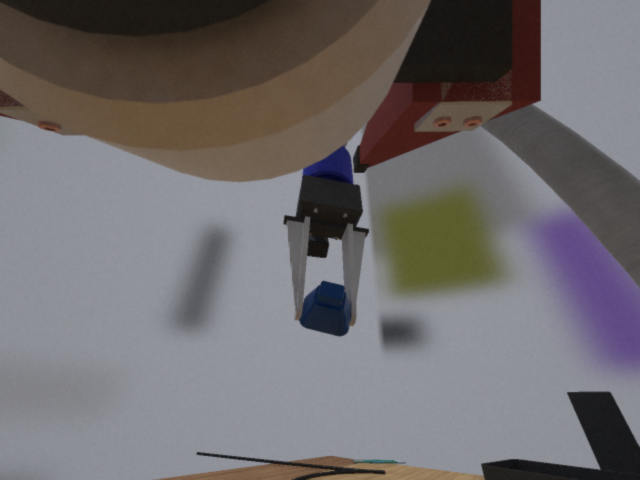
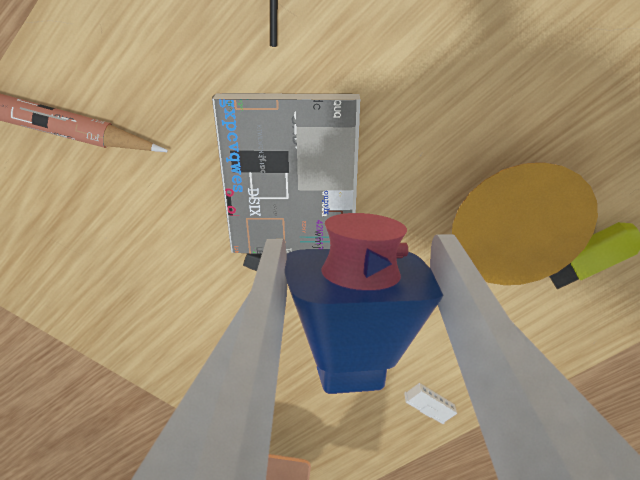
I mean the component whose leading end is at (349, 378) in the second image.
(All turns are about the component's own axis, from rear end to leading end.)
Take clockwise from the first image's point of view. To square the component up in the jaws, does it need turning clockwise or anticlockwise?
Anticlockwise
